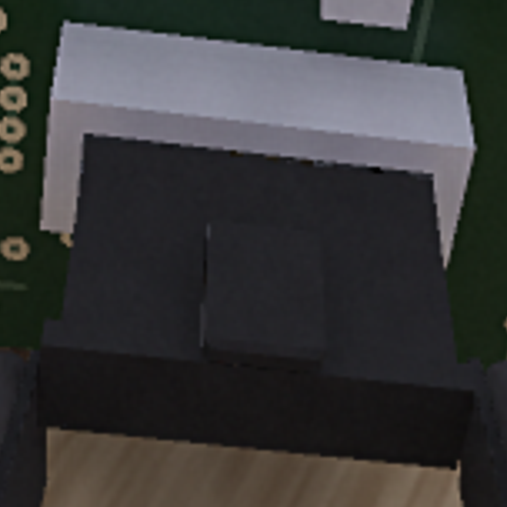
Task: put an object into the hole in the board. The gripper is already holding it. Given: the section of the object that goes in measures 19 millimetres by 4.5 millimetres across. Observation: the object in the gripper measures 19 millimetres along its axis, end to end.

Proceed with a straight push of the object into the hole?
Yes. It's lined up and straight, so slide it straight in.

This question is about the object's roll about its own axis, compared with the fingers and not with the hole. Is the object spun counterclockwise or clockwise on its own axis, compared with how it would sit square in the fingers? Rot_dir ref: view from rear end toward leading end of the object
clockwise

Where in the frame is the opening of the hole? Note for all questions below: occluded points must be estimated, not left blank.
(254, 189)

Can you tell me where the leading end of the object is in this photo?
(255, 190)

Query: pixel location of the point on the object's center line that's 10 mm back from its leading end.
(254, 299)

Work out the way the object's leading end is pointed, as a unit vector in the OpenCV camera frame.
[0.00, -0.62, 0.79]

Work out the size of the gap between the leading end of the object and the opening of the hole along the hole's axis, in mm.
0

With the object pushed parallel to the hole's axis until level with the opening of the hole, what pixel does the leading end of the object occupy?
(255, 189)

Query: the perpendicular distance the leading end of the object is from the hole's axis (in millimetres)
0

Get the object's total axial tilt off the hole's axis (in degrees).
0
